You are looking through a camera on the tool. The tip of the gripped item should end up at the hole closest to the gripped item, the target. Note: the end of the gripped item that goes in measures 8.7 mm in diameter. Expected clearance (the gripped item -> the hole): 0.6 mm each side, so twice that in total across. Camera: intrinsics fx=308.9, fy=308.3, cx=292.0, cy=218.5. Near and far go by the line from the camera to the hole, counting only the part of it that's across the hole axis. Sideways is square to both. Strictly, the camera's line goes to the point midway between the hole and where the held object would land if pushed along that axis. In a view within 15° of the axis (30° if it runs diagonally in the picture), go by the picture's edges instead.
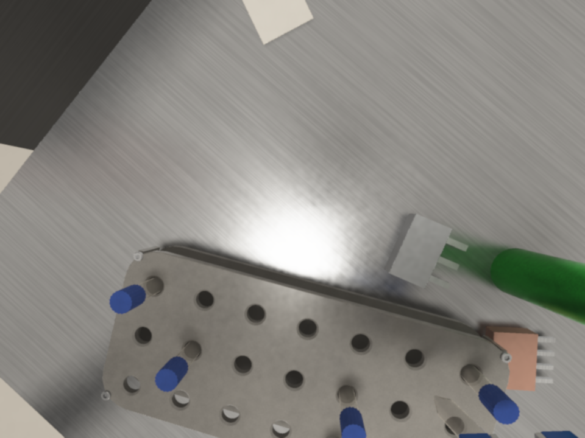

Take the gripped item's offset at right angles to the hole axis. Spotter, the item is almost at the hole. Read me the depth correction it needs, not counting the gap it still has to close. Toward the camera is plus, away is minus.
+4.0 mm

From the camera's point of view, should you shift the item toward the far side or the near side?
The near side

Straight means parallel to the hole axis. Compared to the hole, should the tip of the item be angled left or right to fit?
Right.
